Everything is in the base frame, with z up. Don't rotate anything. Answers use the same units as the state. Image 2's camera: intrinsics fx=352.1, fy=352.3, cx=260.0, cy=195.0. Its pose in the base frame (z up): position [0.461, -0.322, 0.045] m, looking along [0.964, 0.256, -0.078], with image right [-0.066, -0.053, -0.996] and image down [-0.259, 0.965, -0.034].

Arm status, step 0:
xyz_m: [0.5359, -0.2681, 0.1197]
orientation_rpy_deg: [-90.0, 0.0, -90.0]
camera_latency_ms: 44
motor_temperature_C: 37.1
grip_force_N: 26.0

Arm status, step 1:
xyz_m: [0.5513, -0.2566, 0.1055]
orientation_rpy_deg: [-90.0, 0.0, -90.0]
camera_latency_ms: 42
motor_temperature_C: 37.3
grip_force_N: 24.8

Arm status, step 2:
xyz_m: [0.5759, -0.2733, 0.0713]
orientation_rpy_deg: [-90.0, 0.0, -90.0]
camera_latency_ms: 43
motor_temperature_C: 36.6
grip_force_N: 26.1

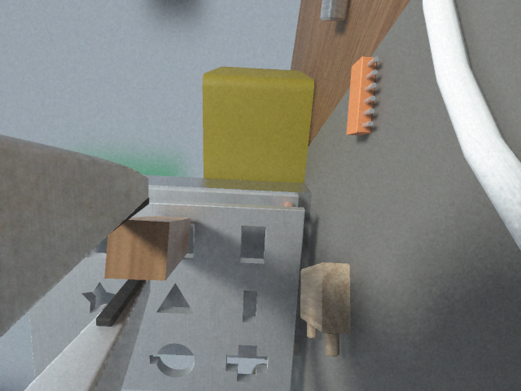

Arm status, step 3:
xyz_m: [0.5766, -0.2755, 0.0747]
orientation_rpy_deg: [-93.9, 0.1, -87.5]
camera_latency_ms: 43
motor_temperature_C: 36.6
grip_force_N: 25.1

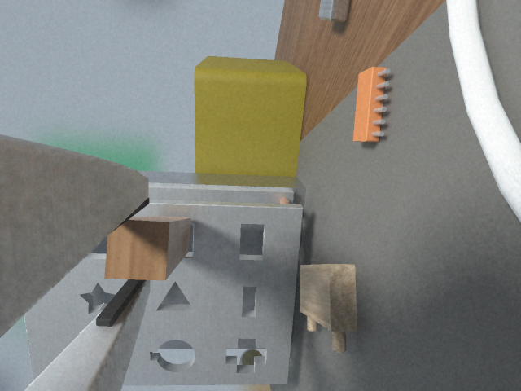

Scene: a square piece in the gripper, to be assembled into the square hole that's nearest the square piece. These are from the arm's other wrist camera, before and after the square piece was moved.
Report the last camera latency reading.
43 ms

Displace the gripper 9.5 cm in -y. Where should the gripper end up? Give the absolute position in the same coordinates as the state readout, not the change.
[0.5766, -0.3705, 0.0747]
